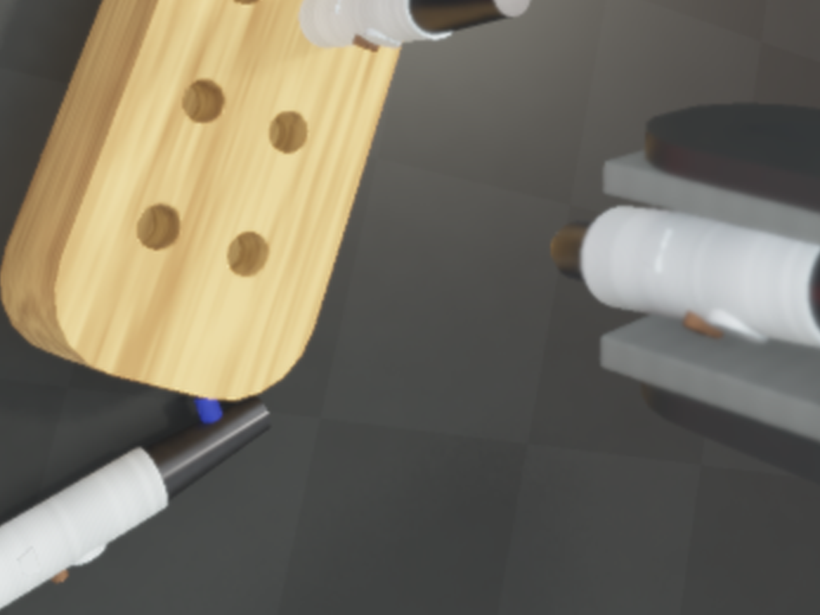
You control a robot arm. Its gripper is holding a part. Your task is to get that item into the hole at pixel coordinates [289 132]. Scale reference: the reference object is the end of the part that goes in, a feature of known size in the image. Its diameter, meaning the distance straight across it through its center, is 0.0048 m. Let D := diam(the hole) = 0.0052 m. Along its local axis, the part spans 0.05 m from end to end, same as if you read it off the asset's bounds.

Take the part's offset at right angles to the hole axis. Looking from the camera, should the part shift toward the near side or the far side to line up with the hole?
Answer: Far side
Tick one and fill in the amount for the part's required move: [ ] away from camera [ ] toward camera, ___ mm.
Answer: Away from camera, 5 mm
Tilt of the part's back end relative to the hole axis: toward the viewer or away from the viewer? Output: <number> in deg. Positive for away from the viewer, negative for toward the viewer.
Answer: -2.8
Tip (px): [565, 248]
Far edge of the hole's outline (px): [308, 133]
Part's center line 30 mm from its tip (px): [803, 283]
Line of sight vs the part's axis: 34.0°
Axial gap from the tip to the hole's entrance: 6.6 cm
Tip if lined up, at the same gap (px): [620, 133]
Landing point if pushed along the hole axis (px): [239, 214]
